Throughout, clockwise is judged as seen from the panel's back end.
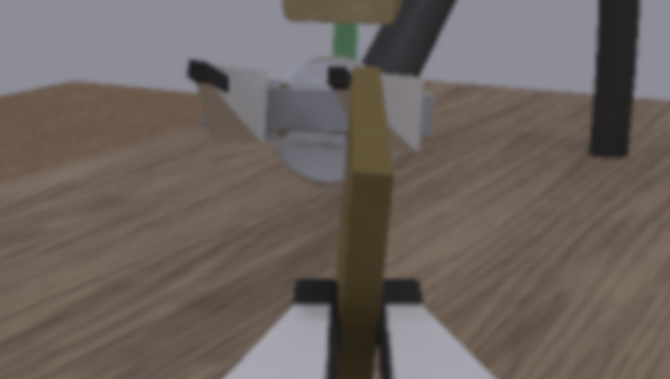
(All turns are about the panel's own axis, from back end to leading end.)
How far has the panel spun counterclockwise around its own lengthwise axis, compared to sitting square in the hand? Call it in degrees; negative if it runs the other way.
-5
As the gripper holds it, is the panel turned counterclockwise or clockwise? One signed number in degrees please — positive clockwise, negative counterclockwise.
+5
